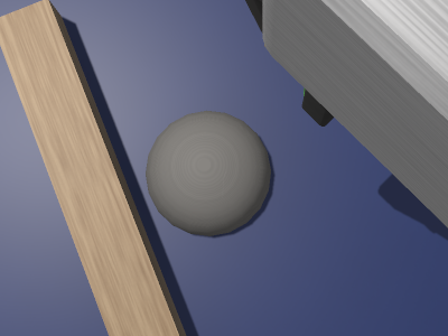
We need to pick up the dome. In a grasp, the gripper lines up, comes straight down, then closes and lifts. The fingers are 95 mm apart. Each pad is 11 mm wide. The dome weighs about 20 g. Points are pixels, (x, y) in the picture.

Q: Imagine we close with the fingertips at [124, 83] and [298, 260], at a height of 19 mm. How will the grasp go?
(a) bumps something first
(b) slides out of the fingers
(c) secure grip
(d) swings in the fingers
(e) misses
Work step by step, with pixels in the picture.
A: Way in: clear.
The fingers overlap it by 6 mm from their tips.
They meet a corner or a slope.
That's too steep for friction to hold.
Answer: b
